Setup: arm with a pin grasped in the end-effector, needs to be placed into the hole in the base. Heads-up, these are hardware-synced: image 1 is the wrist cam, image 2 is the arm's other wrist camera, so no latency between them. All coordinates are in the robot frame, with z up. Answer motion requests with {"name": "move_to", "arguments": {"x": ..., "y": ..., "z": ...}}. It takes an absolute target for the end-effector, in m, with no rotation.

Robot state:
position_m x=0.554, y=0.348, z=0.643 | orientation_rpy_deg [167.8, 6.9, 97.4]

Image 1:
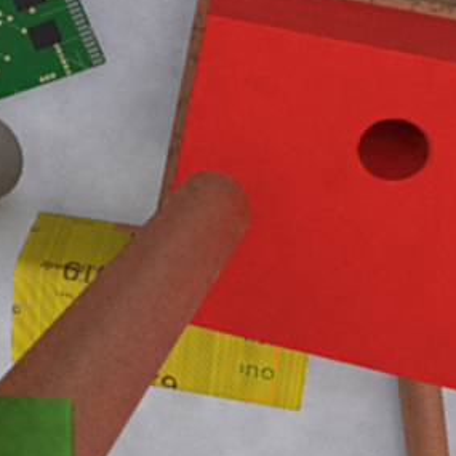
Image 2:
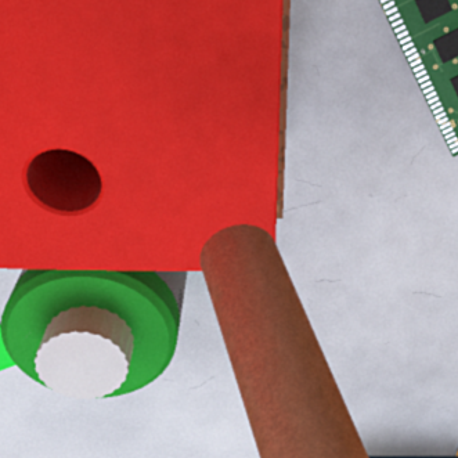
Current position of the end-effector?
x=0.554, y=0.348, z=0.643
